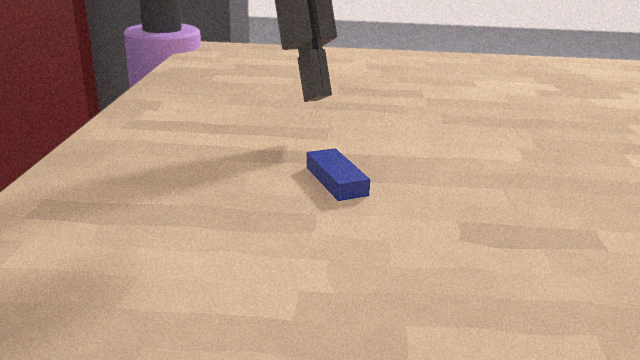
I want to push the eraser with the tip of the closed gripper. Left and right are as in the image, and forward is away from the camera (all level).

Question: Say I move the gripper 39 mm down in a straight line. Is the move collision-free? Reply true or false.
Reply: false
